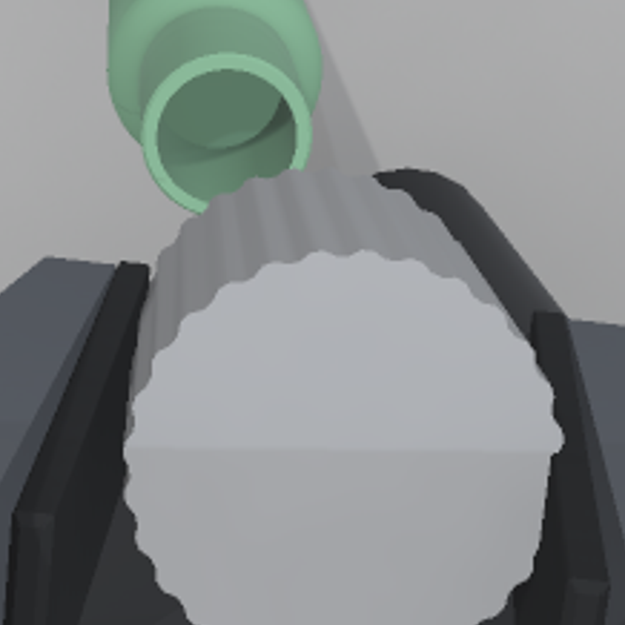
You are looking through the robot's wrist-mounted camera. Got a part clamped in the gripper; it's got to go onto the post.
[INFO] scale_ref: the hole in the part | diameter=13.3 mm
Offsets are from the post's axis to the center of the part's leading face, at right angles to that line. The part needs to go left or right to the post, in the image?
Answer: Left
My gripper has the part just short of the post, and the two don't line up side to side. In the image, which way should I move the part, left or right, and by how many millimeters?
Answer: Left, 2.5 mm
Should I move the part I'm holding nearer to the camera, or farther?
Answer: I should move it nearer.
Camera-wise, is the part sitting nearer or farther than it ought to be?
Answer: farther
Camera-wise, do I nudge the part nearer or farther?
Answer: nearer
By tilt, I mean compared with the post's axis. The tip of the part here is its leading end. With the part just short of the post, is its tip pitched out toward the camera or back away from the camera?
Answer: Back away from the camera
